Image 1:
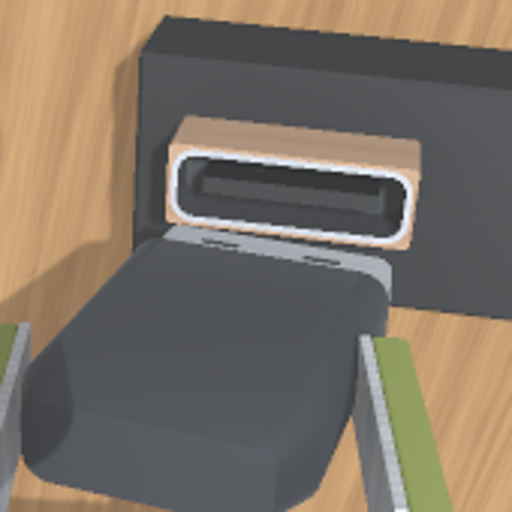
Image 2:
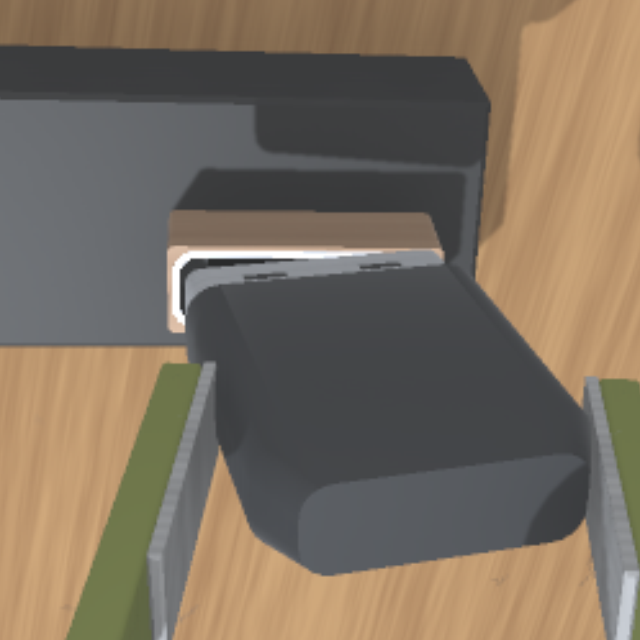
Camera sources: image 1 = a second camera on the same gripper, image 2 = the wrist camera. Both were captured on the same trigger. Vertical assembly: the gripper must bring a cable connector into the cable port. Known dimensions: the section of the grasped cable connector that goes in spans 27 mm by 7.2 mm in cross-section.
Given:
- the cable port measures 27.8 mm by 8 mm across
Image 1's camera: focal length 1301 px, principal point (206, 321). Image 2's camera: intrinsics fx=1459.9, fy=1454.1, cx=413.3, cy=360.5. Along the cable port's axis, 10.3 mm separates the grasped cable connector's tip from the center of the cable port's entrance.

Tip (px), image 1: (276, 268)
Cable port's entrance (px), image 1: (289, 197)
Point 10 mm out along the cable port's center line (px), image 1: (281, 229)
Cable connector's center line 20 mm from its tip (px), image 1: (224, 345)
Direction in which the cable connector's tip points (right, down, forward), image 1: [0.31, -0.43, 0.85]
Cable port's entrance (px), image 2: (306, 290)
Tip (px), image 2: (314, 289)
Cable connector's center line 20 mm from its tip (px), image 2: (366, 377)
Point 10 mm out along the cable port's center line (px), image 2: (311, 330)
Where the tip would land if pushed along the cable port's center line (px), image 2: (308, 250)
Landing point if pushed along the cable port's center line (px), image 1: (284, 233)
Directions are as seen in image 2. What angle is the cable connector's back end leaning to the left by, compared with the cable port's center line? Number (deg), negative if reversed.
-10
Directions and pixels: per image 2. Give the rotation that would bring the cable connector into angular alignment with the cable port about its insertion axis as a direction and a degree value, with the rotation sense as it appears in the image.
clockwise 2 deg
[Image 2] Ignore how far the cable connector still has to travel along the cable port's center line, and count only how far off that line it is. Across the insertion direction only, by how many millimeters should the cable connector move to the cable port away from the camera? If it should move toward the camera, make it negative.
+4.8 mm
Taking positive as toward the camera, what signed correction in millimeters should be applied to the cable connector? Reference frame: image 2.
-4.8 mm
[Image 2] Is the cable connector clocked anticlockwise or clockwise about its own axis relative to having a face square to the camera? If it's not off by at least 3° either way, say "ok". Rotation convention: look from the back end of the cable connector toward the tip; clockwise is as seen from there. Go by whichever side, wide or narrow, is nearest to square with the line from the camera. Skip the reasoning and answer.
Clockwise
